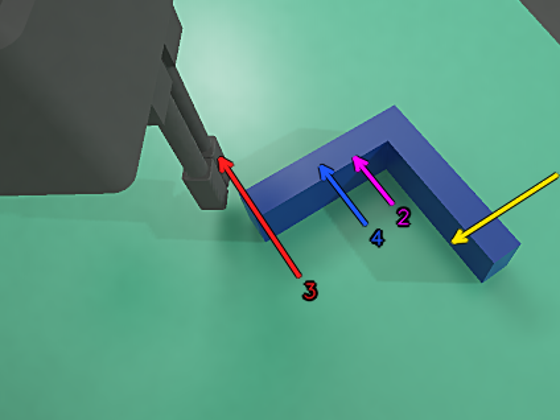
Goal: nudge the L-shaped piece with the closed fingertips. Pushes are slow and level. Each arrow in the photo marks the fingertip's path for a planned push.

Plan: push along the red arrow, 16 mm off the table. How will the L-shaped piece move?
It slides, and turns clockwise by about 35° (seen from above).
